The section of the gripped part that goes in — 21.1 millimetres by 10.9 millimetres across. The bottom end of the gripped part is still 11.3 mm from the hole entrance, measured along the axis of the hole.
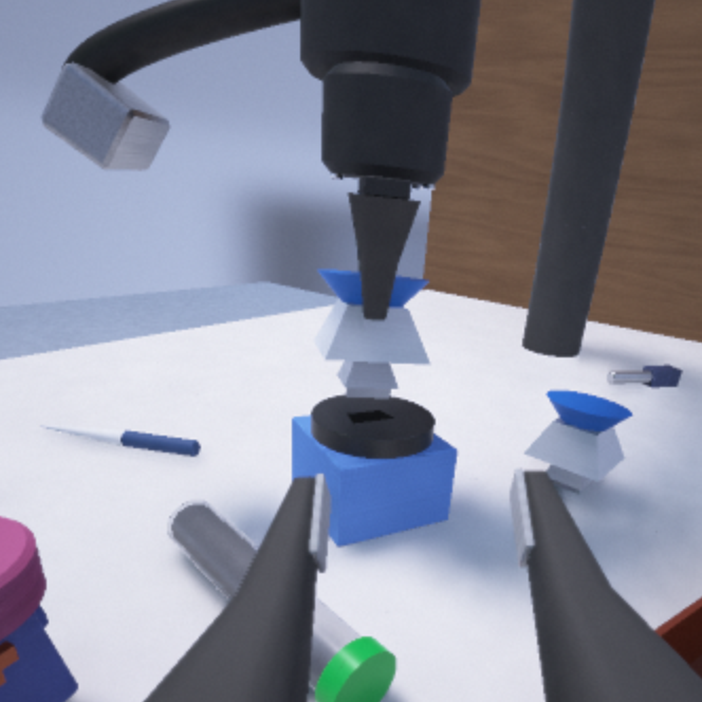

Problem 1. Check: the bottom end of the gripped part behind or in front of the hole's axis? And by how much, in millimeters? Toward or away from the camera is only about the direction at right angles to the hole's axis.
Hard to tell from this view: probably between 11 mm in front and 1 mm behind. I'd look again from closer, or from another side.
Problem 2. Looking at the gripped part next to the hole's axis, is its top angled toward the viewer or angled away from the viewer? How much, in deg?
5 deg away
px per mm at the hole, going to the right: 2.1
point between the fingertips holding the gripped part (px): [372, 309]
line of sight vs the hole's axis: 68 deg
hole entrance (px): [369, 416]
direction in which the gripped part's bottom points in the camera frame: [-0.10, 0.92, 0.37]
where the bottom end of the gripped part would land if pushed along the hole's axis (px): [364, 416]
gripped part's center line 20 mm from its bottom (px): [369, 352]
